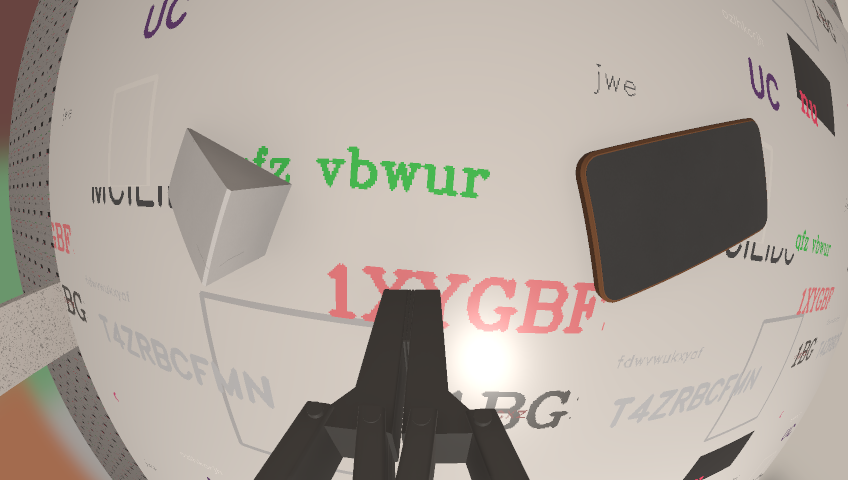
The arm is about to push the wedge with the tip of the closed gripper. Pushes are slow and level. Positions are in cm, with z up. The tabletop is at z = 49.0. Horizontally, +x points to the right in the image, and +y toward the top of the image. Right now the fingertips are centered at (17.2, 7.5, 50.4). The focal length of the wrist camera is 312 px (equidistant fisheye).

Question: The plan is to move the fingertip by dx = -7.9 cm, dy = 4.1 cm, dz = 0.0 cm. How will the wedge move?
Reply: It slides along with almost no turn.

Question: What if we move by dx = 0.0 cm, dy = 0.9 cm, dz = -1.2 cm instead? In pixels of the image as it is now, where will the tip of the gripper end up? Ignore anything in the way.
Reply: (414, 279)

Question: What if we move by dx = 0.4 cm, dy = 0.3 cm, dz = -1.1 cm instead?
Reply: (423, 294)
